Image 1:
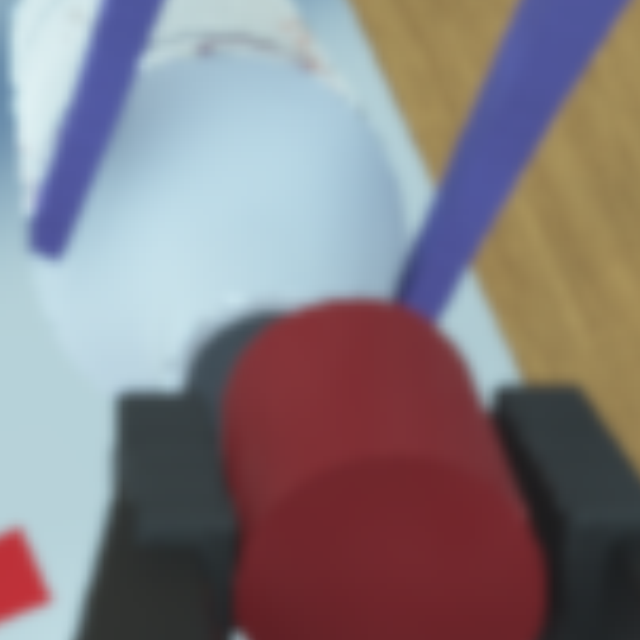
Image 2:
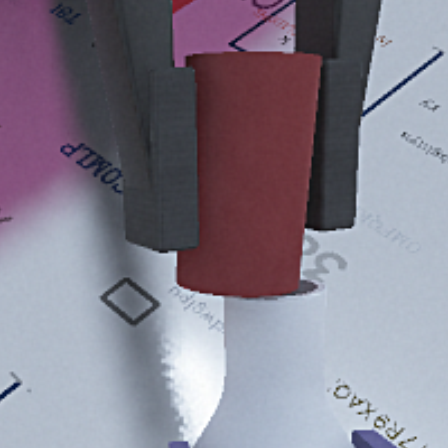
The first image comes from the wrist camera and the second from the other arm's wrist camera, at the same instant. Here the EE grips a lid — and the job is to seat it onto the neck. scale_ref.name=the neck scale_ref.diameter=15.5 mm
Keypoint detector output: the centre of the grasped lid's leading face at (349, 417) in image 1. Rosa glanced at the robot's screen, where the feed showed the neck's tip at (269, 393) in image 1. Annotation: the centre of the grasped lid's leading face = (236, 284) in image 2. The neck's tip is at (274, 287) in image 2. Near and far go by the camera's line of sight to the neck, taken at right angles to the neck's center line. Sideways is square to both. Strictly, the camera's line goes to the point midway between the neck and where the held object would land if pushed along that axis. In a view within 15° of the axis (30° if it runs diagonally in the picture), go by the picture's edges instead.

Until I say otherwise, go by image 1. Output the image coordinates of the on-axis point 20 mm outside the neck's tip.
(307, 502)

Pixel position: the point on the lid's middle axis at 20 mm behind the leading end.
(372, 523)

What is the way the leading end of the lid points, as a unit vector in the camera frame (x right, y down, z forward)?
[0.09, -0.38, 0.92]

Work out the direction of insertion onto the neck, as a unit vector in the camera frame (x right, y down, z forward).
[0.01, -0.40, 0.92]

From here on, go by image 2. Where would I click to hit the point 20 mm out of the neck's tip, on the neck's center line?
(276, 149)

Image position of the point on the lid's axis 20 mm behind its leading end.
(246, 145)

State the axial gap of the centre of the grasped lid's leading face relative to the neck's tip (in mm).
0.9 mm

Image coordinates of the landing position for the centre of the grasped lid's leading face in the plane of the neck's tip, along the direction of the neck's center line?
(236, 290)

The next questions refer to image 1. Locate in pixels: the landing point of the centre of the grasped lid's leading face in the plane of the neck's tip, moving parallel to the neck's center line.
(347, 413)

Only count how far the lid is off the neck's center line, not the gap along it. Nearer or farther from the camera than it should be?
farther

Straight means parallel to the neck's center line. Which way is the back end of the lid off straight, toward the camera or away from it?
Toward the camera, by 3°.

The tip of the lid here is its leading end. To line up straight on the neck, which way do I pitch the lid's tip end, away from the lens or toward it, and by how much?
Toward the lens, 3°

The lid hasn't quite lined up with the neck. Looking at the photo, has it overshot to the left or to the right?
It has overshot to the right.

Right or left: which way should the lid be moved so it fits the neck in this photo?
left

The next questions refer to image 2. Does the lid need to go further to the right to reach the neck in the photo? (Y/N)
Y

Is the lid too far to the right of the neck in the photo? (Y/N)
N
